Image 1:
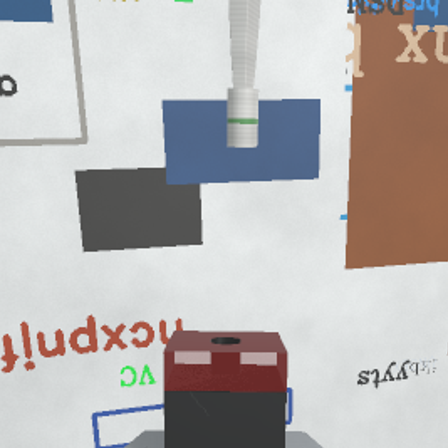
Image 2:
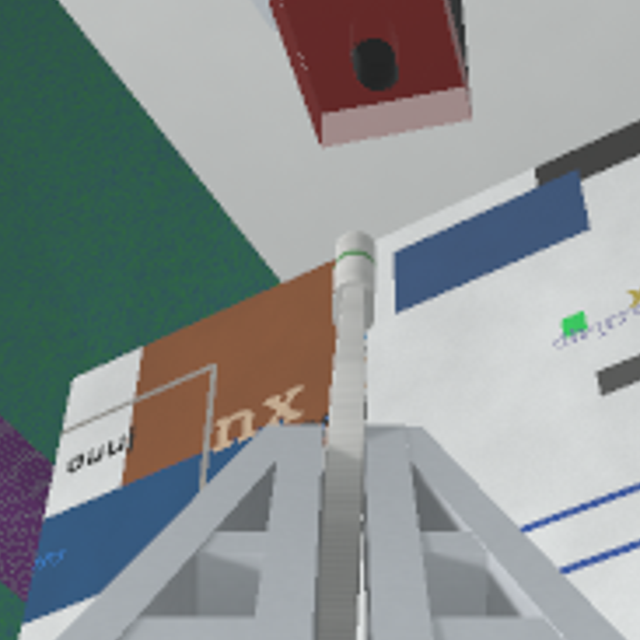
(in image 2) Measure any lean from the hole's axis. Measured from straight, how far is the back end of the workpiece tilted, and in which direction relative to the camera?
7.9°, toward the camera

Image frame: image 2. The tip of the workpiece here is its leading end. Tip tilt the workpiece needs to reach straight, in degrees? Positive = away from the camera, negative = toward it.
-7.9°

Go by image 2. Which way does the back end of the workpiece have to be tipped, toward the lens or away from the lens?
Away from the lens

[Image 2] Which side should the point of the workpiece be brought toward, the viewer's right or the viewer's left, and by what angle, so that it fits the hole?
The viewer's left, 1.9°

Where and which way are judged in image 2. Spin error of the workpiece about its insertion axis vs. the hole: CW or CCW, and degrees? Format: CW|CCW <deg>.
CW 14.7

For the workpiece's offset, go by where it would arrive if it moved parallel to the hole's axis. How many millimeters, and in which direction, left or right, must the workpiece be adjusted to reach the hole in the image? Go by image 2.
2.2 mm, right
